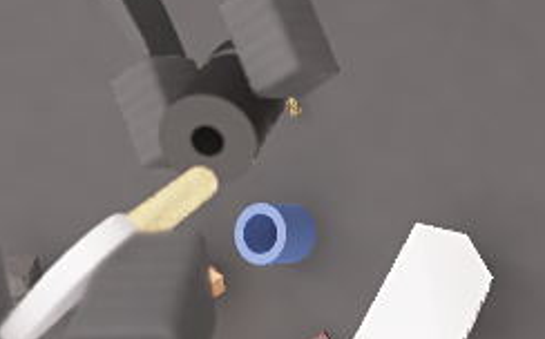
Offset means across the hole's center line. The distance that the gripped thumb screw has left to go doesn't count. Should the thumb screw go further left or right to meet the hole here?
left
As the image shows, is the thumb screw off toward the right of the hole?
Yes
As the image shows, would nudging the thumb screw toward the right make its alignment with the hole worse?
Yes
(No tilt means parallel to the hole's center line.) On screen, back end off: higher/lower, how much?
Higher, 6°
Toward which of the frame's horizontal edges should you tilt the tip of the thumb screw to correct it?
Toward the top edge
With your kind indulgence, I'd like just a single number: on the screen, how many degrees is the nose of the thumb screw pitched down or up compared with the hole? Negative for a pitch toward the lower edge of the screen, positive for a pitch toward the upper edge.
-6°
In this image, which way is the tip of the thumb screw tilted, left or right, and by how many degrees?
Right, 9 degrees
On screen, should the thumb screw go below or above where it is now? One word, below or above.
below
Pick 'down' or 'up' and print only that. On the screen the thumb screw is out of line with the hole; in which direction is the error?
up
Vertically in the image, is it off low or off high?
High
